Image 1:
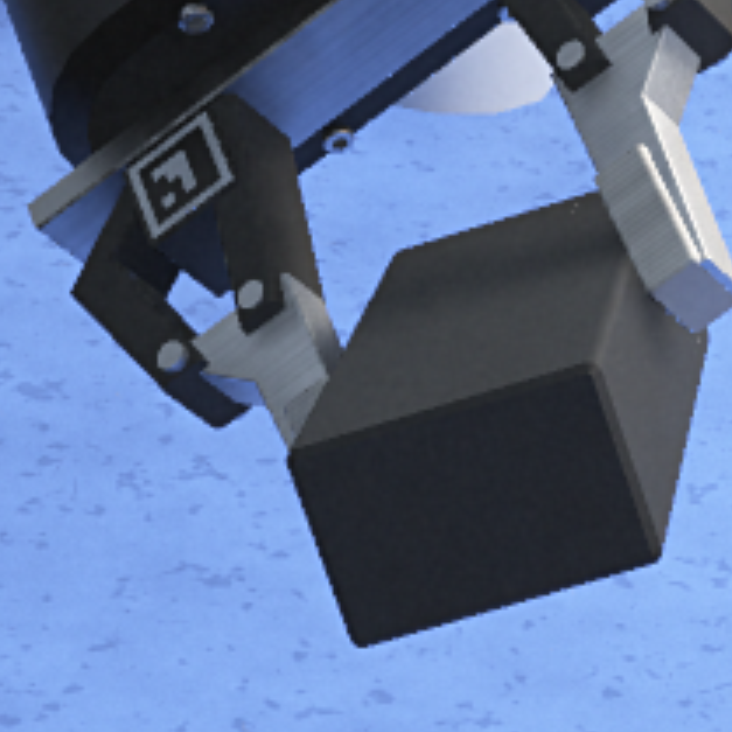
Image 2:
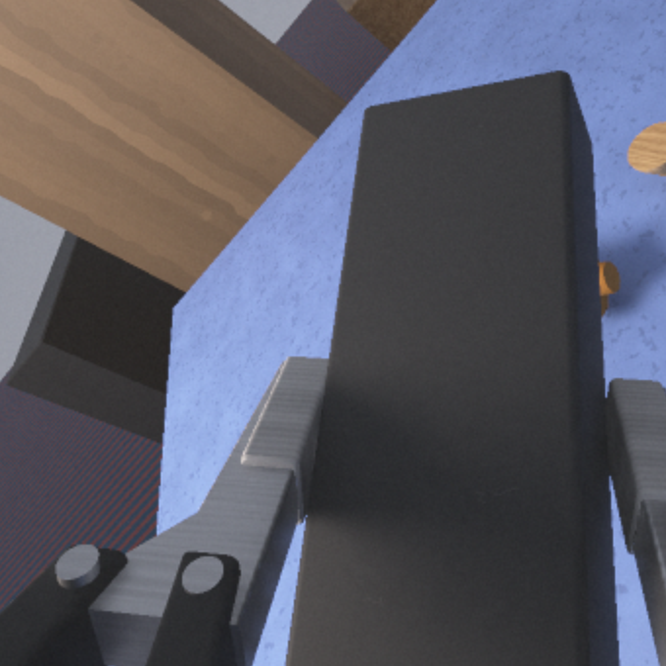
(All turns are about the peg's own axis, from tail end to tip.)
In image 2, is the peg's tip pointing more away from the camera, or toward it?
away

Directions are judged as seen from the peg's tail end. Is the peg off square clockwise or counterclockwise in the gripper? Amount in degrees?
counterclockwise, 19°
